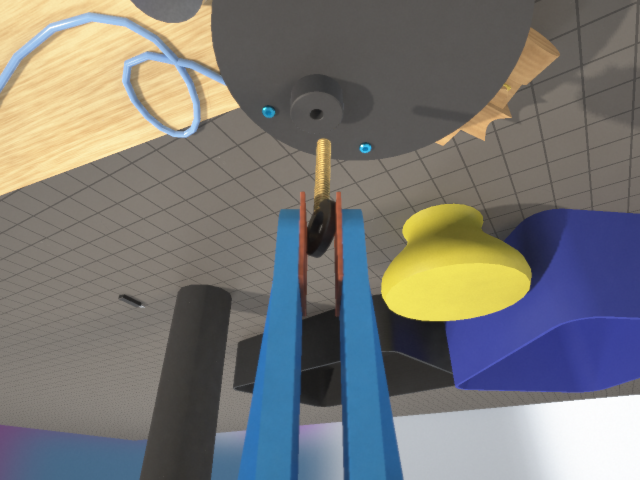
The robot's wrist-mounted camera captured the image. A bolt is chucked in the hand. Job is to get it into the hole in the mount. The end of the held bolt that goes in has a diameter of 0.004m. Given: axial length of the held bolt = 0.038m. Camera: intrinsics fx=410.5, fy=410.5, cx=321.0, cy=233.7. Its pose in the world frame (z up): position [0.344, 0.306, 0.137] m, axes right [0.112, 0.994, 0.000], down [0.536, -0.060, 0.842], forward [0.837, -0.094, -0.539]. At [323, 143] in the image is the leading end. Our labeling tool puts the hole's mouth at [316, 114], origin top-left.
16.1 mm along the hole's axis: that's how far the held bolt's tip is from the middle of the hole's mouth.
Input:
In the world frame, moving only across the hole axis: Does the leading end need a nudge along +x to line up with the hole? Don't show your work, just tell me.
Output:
yes

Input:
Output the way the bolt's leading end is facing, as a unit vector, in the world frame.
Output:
[0.13, 0.01, -0.99]

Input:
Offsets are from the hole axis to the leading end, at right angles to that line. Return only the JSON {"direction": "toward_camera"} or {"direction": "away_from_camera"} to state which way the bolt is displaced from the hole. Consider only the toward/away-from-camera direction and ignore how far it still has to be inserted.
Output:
{"direction": "toward_camera"}

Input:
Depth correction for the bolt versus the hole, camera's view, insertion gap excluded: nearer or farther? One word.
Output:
farther

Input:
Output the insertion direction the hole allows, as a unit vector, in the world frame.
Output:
[0.00, 0.00, -1.00]

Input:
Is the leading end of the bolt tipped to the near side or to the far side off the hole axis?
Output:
far side

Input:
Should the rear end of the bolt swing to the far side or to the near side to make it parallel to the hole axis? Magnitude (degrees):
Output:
7 degrees to the far side

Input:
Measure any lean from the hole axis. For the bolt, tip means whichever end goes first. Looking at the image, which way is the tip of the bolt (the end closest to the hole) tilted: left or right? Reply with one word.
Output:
right

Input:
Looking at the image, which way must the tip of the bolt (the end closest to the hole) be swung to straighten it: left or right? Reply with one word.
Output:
left
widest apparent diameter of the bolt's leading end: 14 px
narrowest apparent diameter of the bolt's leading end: 11 px
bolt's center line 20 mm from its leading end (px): [322, 193]
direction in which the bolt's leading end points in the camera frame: [0.03, -0.76, 0.64]
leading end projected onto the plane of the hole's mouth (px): [323, 104]
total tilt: 8 degrees
